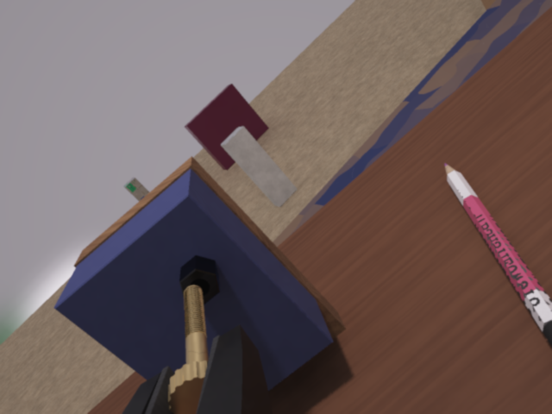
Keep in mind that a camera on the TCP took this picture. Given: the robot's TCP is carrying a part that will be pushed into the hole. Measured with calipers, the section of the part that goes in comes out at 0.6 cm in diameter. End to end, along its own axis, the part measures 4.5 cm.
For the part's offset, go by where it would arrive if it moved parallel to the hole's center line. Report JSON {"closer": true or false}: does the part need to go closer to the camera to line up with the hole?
{"closer": false}
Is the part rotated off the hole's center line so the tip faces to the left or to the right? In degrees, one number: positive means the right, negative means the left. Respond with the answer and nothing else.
-3.3
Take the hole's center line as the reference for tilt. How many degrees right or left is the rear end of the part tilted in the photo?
3.3° right.
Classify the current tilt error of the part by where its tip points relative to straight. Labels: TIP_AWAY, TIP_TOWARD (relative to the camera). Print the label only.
TIP_TOWARD
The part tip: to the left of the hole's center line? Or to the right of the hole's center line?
left
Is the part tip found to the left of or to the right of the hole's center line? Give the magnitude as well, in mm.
2 mm left
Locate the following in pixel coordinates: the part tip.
[193, 292]
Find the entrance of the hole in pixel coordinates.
[199, 287]
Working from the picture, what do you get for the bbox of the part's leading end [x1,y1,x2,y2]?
[184, 284, 202, 300]
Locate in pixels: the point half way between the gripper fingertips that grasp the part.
[200, 363]
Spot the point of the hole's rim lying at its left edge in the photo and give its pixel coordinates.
[189, 287]
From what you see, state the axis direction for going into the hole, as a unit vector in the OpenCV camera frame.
[-0.14, -0.35, 0.93]
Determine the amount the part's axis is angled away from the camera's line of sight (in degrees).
33.7
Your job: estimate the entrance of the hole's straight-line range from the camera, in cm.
15.9 cm
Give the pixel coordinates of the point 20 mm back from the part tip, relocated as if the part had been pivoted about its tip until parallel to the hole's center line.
[191, 329]
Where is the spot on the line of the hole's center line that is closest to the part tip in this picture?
[199, 298]
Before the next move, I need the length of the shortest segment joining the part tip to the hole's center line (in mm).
3
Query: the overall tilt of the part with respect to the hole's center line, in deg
4.5
